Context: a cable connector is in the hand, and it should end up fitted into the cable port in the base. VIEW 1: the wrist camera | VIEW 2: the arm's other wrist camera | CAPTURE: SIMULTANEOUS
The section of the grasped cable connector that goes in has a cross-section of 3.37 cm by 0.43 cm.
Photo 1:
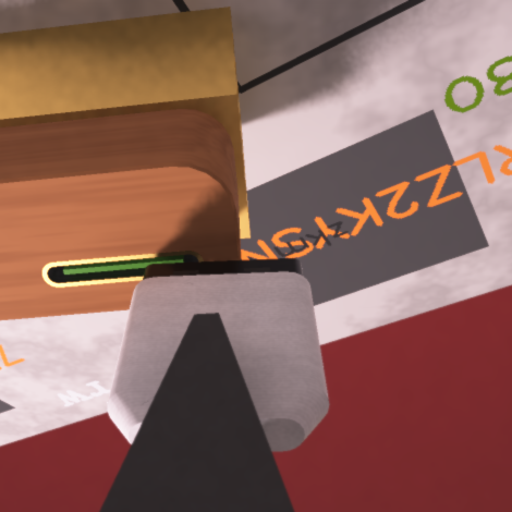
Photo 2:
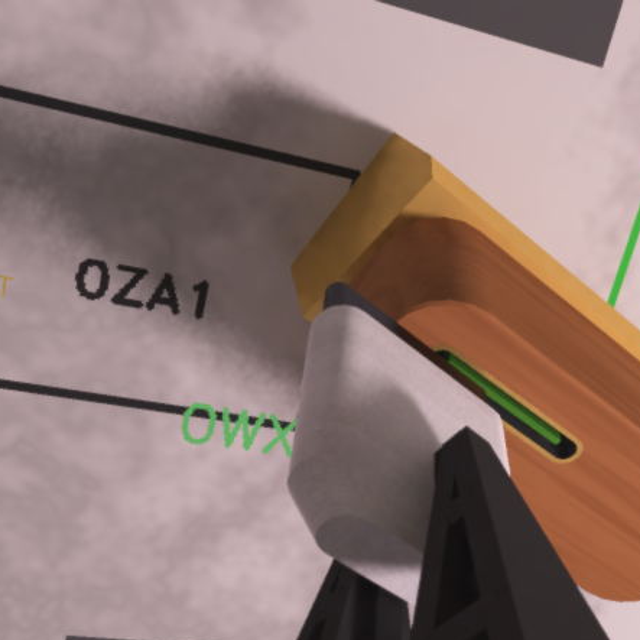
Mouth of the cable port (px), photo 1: (122, 269)
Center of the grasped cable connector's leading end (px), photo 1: (222, 268)
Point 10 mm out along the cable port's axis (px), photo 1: (116, 296)
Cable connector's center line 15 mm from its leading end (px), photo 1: (220, 311)
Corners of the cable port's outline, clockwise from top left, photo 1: (46, 266), (196, 253), (198, 271), (51, 284)
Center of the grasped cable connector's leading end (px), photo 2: (409, 346)
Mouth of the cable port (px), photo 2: (505, 406)
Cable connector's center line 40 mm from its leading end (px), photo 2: (413, 534)
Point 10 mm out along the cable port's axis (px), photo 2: (510, 444)
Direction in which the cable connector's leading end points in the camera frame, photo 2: [-0.02, -0.58, 0.82]
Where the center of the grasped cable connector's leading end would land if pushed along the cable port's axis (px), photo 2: (409, 336)
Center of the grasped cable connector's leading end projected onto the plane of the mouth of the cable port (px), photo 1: (222, 261)
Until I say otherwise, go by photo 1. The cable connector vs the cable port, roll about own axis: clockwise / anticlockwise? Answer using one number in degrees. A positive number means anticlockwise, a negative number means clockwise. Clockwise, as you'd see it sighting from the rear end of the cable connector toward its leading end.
-2.2
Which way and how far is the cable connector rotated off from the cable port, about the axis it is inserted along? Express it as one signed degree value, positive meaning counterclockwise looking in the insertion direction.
-2.2°
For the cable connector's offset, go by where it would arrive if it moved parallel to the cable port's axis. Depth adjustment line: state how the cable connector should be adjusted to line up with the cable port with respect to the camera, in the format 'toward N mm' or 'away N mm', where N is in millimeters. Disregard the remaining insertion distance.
away 5 mm
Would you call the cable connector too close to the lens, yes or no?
Yes
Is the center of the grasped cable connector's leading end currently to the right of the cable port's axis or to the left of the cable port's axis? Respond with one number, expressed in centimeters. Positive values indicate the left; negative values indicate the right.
-2.2
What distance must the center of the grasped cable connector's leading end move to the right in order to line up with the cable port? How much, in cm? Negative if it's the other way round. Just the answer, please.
-2.2
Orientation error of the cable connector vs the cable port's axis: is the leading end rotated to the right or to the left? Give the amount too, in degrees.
Right, 1.4°
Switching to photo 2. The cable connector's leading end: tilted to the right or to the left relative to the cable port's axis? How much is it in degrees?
Left, 0.7°
